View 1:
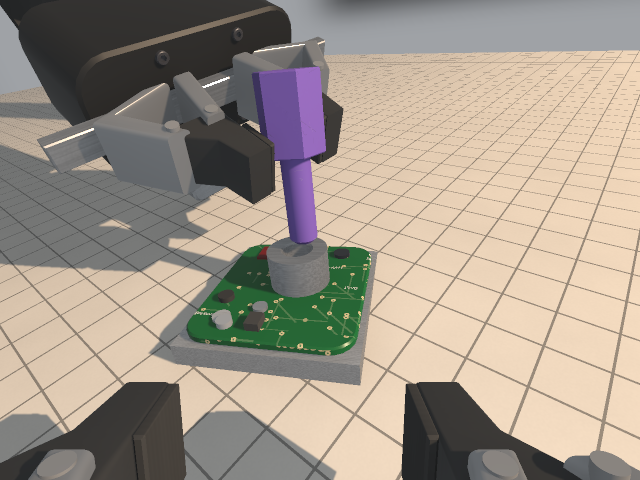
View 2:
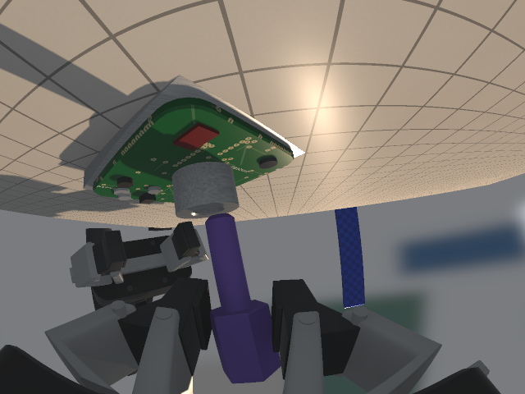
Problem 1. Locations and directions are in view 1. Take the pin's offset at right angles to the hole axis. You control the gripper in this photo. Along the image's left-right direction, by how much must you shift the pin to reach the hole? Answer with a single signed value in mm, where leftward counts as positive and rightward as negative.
+3 mm
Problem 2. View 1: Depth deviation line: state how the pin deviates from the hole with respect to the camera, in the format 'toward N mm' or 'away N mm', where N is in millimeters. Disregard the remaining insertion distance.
away 2 mm
